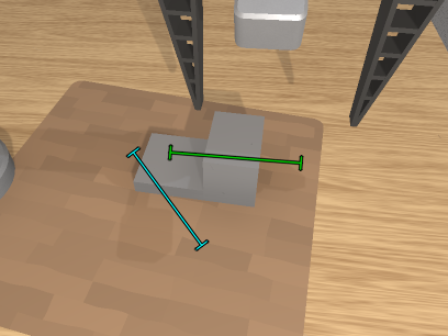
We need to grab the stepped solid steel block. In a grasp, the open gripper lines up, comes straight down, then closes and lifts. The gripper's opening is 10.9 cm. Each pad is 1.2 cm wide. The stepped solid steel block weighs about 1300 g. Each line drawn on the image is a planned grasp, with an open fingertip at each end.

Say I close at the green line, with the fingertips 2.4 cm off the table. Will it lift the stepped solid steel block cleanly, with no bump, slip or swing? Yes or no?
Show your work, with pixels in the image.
Open fingertips: (170, 152) and (300, 163)
Way in: clear.
The fingers overlap it by 2.4 cm from their tips.
Width at the pads: 4.2 cm
Once gripped, the pads press on it head-on.
Weight: about 1300 g
Center of mass: (218, 160), 1.4 cm horizontally from the middle of where it's gripped
The pads can hold that.
Answer: Yes
